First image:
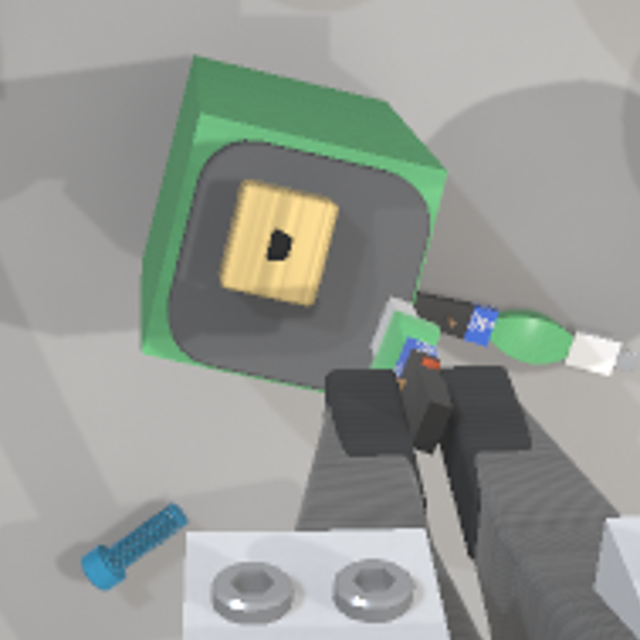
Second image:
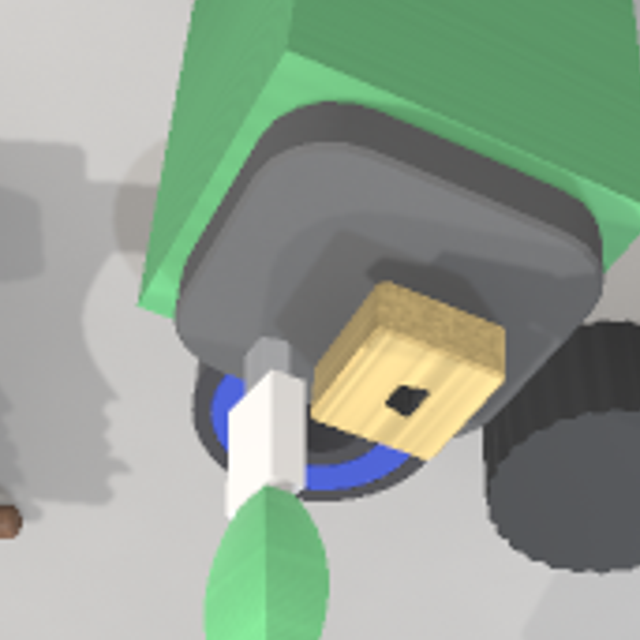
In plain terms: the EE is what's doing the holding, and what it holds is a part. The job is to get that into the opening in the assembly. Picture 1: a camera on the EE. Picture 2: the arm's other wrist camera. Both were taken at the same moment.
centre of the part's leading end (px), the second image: (265, 348)
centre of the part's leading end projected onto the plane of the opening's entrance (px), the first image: (382, 309)
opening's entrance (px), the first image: (280, 246)
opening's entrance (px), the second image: (405, 399)
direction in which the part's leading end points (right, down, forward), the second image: [0.00, -0.81, 0.58]
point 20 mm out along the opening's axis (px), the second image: (395, 573)
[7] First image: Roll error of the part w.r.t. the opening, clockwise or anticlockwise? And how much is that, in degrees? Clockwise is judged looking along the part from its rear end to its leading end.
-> Hard to tell from this view: somewhere between 24° clockwise and 4° anticlockwise. I'd look again from closer, or from another side.
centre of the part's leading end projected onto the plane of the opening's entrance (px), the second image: (271, 303)
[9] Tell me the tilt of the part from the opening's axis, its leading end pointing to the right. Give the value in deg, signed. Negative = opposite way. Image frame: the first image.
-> 6
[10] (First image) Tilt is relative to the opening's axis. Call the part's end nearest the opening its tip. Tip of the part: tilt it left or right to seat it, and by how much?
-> Left by 6°
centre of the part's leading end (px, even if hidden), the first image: (388, 317)
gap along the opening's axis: 5.5 mm
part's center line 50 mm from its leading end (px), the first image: (422, 405)
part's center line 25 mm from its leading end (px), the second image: (265, 598)
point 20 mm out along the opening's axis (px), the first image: (296, 273)
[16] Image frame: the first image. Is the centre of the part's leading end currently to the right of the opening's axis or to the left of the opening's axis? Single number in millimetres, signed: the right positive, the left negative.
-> 14.9
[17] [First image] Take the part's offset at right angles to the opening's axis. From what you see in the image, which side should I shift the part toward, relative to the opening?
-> The left
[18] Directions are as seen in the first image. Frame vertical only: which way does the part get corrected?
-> Toward the top
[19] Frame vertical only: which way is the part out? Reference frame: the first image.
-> Toward the bottom
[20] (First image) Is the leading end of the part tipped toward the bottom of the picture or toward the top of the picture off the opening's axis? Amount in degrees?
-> down, 2°
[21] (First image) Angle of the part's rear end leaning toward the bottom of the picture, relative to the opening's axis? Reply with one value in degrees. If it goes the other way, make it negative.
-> -2
